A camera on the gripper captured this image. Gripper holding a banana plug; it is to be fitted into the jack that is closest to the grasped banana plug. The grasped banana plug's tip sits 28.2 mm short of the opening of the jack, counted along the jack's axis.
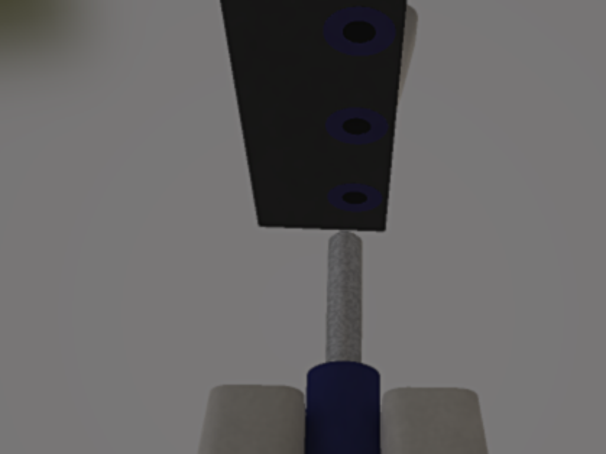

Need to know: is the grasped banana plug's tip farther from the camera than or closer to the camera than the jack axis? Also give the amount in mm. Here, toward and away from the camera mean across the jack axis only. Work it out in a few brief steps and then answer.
Leading end at (345, 237), jack at (359, 31)
Gap along the axis ≈ 28.2 mm
Pushed straight in, it lands at (354, 46)
Its miss has a component of 14.8 px farther from the camera
Scale that way ≈ 5.21 px/mm
Offset = 14.8 / 5.21 = 2.8 mm
Answer: 2.8 mm farther
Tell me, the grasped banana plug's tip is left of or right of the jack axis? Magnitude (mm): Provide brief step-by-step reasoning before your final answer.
Leading end at (345, 237), jack at (359, 31)
Gap along the axis ≈ 28.2 mm
Pushed straight in, it lands at (354, 46)
Its miss has a component of 3.6 px left
Scale that way ≈ 7.78 px/mm
Offset = 3.6 / 7.78 = 0.5 mm
Answer: 0.5 mm left
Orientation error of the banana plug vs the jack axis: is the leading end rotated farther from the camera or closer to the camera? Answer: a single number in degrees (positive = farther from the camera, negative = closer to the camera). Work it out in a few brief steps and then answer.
If it were straight, the banana plug would be seen about 62° from end-on
It's seen about 57° from end-on
Its tail end leans 62 - 57 = 5° closer to the camera, so its leading end points farther from the camera
Answer: 5
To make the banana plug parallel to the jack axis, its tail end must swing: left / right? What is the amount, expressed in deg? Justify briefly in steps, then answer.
Leading end at (345, 237)
20 mm back along its center line: (343, 393)
If it were straight, that would be at (336, 399)
The difference has a component of 6.0 px right
At about 9.22 px/mm, that's 6.0 / 9.22 = 0.7 mm
Its tail end leans asin(0.7 / 20) = 2° that way, so its leading end points left
Answer: 2° left
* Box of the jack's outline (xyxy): [342, 20, 375, 43]
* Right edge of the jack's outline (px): (376, 32)
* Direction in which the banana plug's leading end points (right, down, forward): [0.02, -0.88, 0.48]
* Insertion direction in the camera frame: [0.06, -0.92, 0.40]
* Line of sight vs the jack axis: 50°
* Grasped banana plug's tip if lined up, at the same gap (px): (349, 226)
